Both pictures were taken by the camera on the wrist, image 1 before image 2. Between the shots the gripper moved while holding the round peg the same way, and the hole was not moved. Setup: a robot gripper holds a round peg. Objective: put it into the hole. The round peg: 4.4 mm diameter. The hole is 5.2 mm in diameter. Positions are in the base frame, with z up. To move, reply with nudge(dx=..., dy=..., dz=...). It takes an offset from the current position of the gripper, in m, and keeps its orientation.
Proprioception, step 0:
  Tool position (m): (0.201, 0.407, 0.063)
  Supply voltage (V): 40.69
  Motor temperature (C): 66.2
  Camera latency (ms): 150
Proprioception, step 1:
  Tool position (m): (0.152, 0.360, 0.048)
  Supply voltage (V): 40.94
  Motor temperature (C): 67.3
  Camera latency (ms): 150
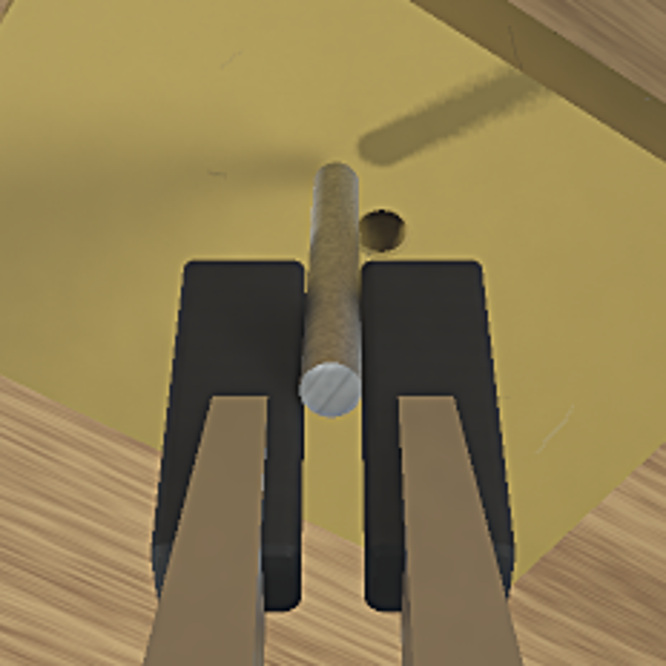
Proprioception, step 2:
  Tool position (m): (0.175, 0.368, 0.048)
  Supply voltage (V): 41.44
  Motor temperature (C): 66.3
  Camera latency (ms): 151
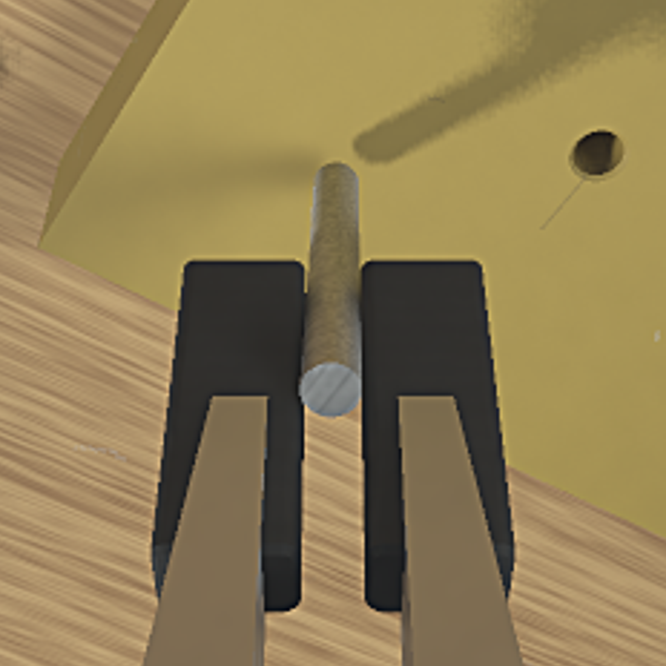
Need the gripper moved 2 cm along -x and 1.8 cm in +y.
nudge(dx=-0.020, dy=0.018, dz=0.000)
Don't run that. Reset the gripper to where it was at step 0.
nudge(dx=0.026, dy=0.039, dz=0.015)
